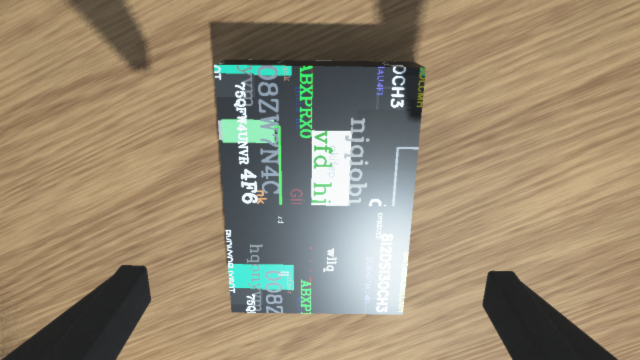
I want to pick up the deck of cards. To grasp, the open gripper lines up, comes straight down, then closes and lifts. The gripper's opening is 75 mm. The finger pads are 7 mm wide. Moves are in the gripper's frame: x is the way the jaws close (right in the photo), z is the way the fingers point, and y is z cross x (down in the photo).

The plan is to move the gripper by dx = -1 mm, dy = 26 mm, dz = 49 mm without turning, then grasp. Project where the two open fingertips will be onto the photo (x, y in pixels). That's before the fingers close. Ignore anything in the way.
(208, 266) and (422, 269)

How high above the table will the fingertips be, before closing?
17 mm

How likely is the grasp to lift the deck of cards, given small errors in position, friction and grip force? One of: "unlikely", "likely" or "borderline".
borderline

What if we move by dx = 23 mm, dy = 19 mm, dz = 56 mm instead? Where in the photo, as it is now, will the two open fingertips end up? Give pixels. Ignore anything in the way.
(278, 240) and (487, 243)

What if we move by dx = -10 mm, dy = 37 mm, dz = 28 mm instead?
(164, 332) and (402, 336)

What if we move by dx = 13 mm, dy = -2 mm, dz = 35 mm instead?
(237, 210) and (488, 214)
